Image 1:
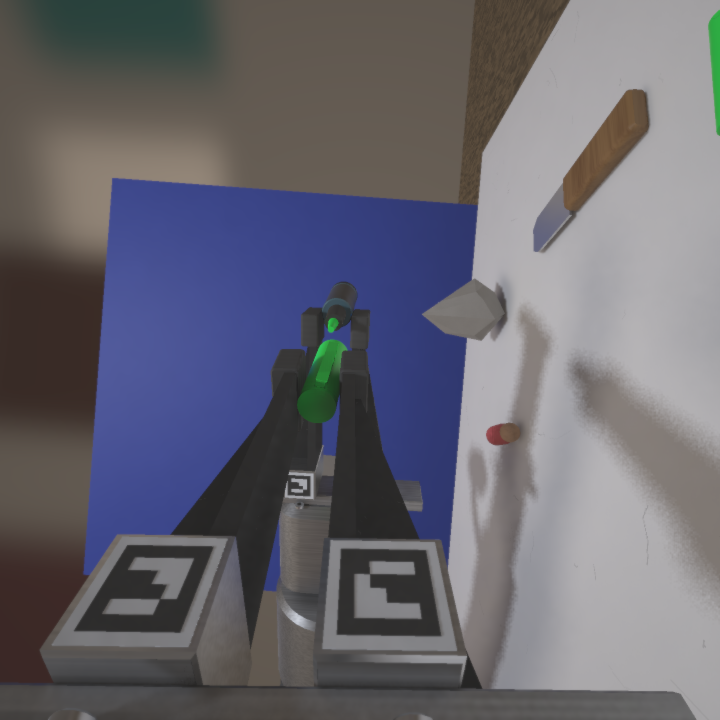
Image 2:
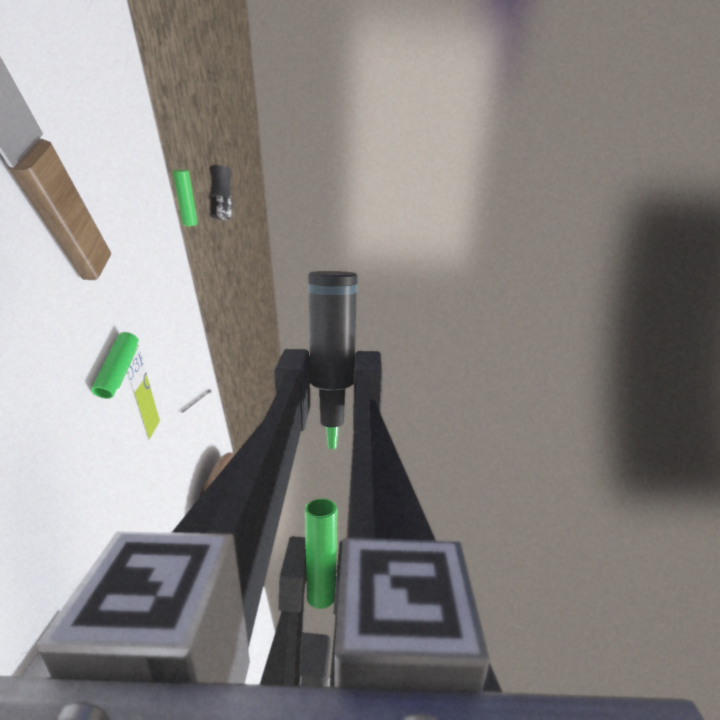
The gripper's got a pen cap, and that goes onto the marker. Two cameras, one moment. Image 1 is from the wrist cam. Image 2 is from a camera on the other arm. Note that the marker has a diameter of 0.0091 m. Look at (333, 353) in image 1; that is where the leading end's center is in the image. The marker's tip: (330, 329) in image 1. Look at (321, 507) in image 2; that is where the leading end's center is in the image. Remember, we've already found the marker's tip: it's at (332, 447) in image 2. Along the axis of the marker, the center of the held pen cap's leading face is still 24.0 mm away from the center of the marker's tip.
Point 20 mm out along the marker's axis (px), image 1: (324, 346)
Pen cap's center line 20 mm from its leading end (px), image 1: (326, 375)
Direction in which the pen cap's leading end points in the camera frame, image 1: [0.06, -0.39, 0.92]
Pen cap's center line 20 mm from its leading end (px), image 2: (321, 552)
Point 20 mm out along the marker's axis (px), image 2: (331, 496)
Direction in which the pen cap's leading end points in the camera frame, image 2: [0.02, -0.96, -0.28]
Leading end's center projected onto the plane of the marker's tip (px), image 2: (320, 448)
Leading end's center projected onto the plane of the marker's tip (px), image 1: (339, 332)
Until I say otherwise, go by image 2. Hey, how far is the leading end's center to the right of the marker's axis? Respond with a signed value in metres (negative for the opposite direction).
-0.0039
